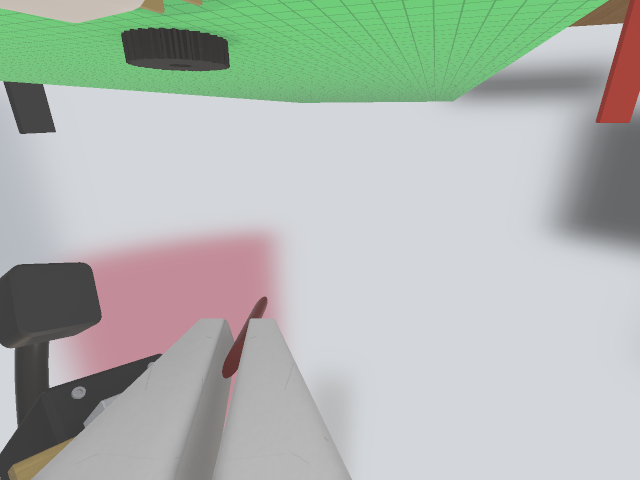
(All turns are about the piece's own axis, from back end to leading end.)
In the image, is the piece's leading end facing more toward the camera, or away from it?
Away

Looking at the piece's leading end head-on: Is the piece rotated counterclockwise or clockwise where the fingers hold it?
Counterclockwise

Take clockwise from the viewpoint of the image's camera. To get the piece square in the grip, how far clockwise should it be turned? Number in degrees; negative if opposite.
-28
